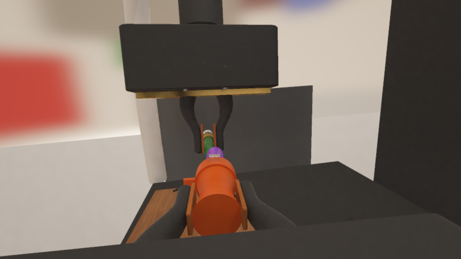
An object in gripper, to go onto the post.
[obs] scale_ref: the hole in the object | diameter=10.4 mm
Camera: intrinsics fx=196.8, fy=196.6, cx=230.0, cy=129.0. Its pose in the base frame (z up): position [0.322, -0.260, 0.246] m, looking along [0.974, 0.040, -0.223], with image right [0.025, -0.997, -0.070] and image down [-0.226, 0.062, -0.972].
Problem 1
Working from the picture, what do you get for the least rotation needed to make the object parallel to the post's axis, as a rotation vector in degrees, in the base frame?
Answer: [0, -1, 3]
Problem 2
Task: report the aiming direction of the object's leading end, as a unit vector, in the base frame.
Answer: [0.99, 0.12, -0.02]
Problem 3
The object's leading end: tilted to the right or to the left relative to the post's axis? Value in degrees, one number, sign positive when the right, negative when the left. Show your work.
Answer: Leading end at x=214, y=154
50 mm back along its center line: x=215, y=177
If it were straight, that would be at x=219, y=178
The difference has a component of 3.3 px to the left
At about 1.46 px/mm, that's 3.3 / 1.46 = 2.3 mm
Its rear end leans asin(2.3 / 50) = 3° that way, so its leading end points to the right
So: 3
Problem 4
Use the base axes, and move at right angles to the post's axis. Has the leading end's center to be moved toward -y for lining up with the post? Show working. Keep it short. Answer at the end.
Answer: Move to the right ≈ -4.7 mm, along [0.16, -0.99, 0.05]
Move away from the viewer ≈ -0.3 mm, along [0.00, -0.05, -1.00]
y: -4.7 × -0.99 + -0.3 × -0.05 = 4.7 mm
So: no
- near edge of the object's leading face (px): x=213, y=146
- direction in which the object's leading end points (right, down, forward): [-0.09, -0.20, 0.98]
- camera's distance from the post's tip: 18.7 cm
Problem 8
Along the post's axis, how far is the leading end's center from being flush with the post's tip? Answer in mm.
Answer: Hard to tell from this far: probably 0 to 17 mm. A closer look would help.
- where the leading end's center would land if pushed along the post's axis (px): x=214, y=154
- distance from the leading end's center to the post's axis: 4.7 mm
